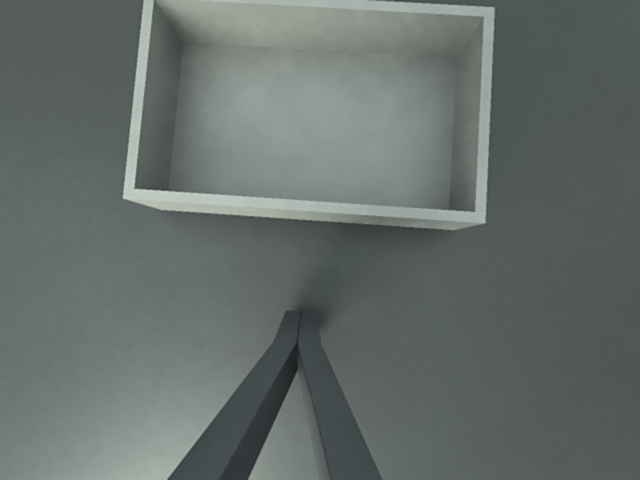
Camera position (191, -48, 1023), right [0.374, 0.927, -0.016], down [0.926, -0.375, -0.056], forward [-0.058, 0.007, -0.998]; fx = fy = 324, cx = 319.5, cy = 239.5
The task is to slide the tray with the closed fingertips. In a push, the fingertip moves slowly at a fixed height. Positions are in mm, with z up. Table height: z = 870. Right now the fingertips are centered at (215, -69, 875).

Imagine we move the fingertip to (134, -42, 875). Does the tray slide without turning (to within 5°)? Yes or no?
No
